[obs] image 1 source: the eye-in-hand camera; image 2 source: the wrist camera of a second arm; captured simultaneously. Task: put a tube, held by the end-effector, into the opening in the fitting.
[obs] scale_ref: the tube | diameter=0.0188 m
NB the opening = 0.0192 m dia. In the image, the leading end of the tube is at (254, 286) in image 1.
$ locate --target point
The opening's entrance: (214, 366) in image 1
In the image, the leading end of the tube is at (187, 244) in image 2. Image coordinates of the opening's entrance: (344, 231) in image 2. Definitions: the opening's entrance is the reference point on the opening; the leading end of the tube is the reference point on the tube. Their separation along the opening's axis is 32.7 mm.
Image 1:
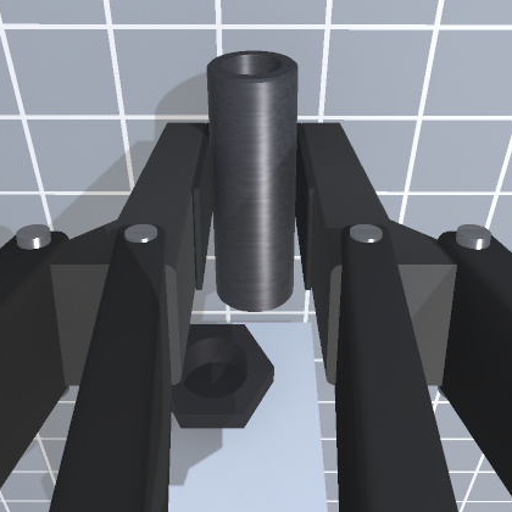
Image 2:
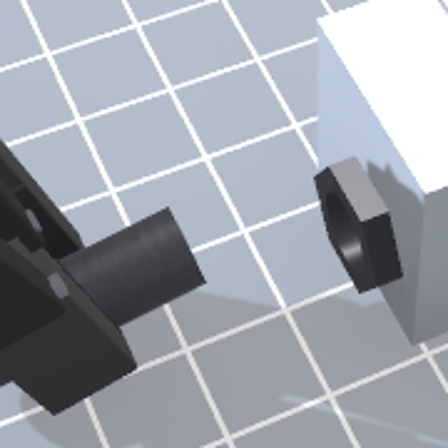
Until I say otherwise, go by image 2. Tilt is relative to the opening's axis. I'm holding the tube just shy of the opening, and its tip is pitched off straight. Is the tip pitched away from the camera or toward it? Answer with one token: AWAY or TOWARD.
TOWARD
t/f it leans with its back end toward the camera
false
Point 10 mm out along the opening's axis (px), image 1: (212, 343)
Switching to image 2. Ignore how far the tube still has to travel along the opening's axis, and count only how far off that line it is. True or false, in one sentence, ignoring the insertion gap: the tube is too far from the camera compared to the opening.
True, it is too far from the camera.
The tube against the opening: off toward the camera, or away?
away
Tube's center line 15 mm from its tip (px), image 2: (124, 276)
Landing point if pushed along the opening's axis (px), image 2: (323, 193)
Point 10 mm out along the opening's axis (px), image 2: (303, 247)
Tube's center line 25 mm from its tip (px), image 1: (253, 197)
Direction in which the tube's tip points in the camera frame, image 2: [0.88, -0.44, 0.18]
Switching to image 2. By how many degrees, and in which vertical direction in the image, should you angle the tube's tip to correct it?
6° down
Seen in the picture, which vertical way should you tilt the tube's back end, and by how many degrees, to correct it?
Up, 6°
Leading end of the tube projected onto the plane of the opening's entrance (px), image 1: (254, 367)
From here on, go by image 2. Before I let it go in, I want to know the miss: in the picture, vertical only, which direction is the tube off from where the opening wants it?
Up
